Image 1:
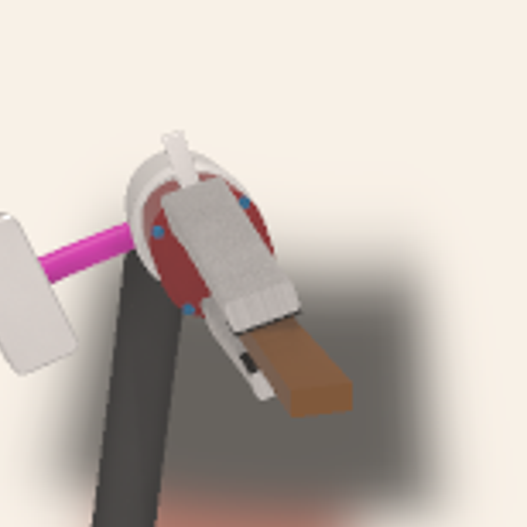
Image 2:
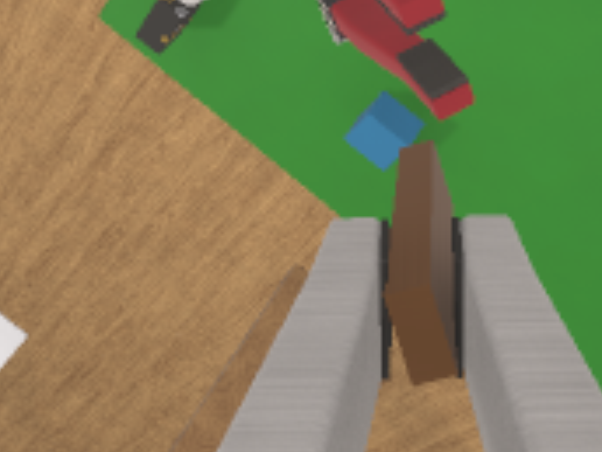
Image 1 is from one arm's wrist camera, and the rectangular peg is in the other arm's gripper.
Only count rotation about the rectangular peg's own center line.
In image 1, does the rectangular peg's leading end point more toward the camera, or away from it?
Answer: toward
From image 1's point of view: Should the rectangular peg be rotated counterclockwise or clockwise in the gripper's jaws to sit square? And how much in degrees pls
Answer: counterclockwise, 15°
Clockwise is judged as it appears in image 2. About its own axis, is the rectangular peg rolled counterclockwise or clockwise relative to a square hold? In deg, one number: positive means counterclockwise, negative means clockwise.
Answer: 15
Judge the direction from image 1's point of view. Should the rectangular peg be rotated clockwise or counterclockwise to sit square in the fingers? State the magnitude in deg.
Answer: counterclockwise, 15°
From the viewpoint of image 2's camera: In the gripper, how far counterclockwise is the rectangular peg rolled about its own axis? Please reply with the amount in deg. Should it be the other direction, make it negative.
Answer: 15
